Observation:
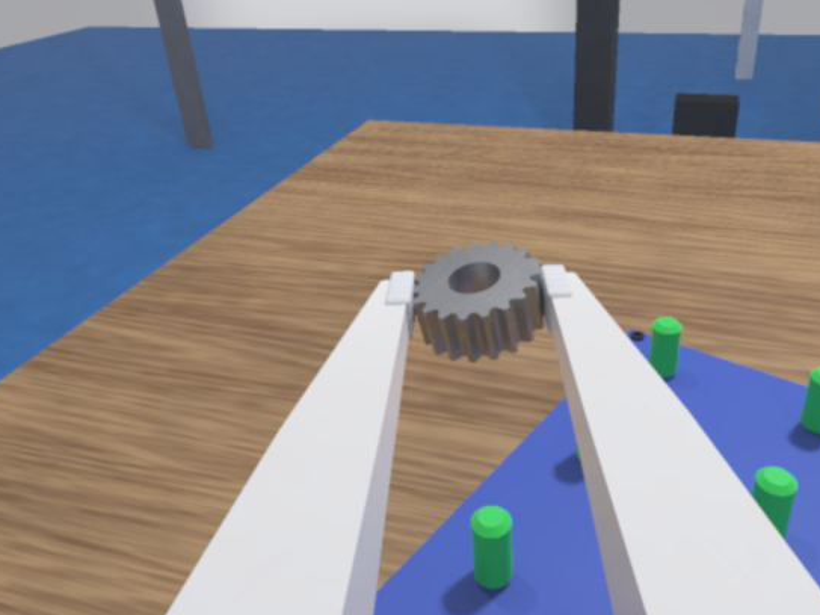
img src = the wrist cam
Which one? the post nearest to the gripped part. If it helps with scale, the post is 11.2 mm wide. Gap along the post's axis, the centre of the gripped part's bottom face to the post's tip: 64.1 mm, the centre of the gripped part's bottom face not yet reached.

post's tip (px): (491, 516)
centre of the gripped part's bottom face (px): (483, 319)
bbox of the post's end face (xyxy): [477, 506, 504, 527]
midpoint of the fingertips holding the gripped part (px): (478, 286)
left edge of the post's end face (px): (477, 517)
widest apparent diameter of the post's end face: 26 px
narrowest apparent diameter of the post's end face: 21 px
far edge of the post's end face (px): (490, 506)
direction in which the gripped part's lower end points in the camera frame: [0.18, 0.82, 0.54]
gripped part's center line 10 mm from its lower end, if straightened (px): (482, 281)
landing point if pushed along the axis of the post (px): (491, 518)
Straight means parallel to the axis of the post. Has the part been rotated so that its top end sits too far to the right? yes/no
no
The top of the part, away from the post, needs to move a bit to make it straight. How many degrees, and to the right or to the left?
8.4° to the right
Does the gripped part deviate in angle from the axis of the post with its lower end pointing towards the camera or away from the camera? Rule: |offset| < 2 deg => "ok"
away
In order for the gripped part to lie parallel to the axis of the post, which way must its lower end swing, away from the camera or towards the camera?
towards
